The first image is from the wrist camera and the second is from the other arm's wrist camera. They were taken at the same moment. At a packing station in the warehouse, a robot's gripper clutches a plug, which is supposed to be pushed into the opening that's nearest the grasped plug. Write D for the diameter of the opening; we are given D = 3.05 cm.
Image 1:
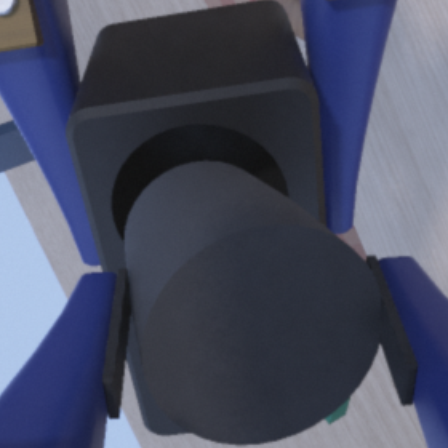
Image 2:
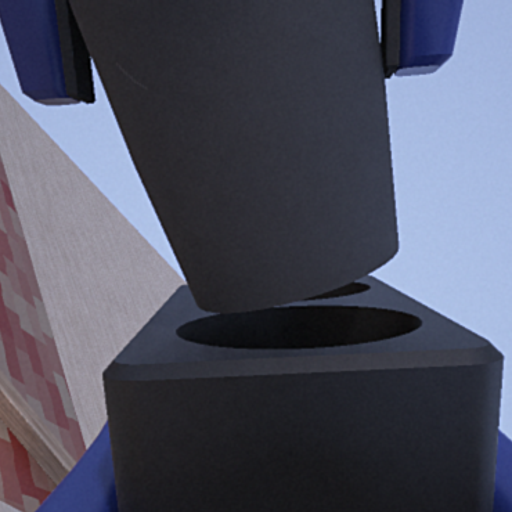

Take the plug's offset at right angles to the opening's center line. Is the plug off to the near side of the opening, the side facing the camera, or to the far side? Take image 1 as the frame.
far
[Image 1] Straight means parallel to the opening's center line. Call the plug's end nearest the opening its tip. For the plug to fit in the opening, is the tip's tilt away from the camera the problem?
Yes
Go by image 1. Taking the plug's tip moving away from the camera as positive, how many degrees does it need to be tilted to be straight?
-9°
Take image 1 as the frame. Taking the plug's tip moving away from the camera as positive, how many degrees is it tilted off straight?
9°
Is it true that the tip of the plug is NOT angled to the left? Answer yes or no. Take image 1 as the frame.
no
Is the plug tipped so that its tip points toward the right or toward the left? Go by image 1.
Its tip points toward the left.
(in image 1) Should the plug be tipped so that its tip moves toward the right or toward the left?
Its tip should move toward the right.
